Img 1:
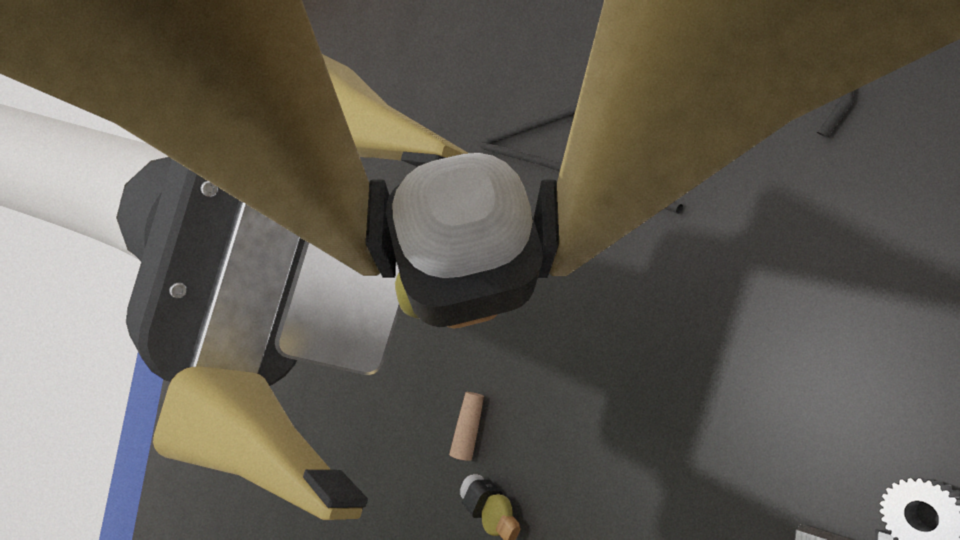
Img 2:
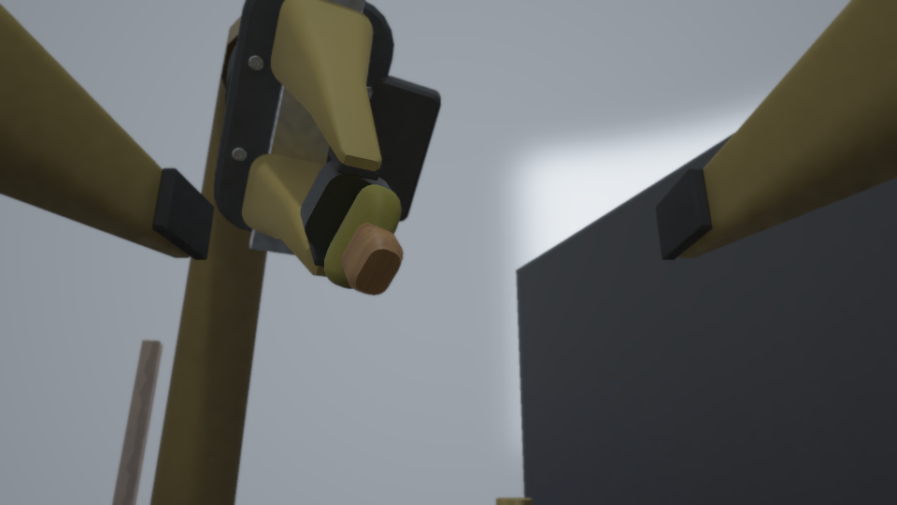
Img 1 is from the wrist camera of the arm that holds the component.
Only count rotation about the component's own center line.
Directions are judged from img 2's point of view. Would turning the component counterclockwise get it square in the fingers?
Yes
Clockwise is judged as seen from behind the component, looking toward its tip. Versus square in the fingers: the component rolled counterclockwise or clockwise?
Counterclockwise
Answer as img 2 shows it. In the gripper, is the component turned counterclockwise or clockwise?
Clockwise
